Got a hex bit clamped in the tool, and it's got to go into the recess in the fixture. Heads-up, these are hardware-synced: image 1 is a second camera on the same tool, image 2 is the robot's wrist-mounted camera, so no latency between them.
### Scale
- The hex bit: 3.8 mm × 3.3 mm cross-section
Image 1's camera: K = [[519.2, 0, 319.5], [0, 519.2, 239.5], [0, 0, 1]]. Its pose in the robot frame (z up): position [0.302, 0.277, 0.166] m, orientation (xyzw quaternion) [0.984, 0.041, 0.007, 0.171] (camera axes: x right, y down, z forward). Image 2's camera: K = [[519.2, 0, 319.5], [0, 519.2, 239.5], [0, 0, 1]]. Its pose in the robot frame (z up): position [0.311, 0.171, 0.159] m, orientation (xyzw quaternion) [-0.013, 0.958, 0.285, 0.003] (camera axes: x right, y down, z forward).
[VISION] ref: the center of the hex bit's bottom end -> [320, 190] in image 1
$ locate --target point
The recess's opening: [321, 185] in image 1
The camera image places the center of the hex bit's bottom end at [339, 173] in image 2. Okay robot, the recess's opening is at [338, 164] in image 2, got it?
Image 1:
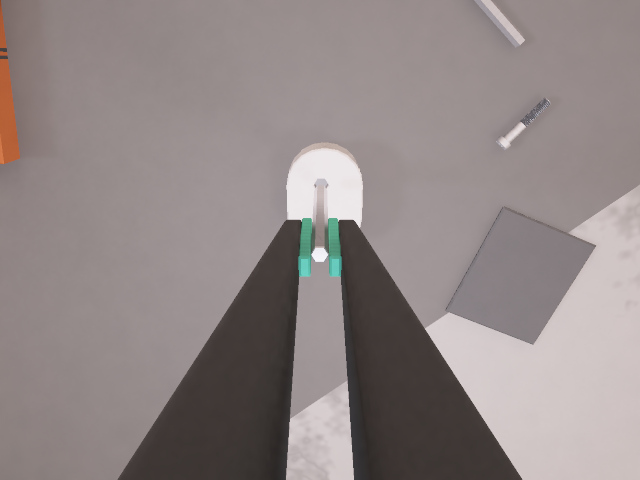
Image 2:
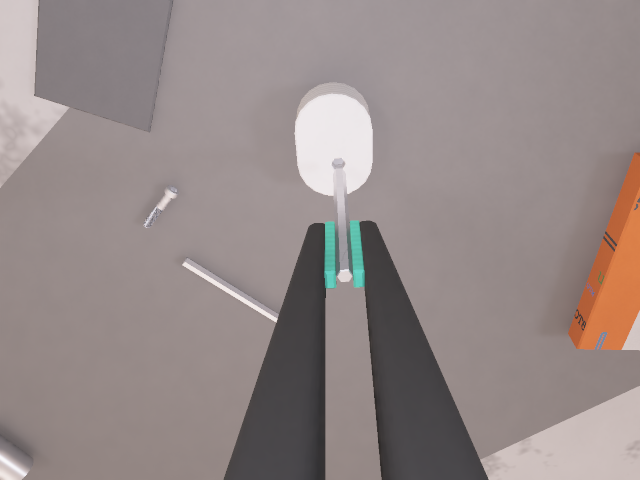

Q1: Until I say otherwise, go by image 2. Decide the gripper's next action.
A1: It's lined up and straight, so guide it straight in.
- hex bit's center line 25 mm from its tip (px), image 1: [320, 215]
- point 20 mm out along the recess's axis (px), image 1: [321, 203]
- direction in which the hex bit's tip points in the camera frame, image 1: [0.01, -0.34, 0.94]
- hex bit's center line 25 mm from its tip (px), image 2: [341, 214]
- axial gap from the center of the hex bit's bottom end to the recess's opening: 6.0 mm
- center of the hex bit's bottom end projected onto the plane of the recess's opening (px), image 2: [338, 164]
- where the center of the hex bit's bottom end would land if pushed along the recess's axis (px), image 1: [320, 185]
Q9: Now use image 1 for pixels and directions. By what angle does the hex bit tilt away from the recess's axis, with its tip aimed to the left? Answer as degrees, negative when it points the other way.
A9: 0
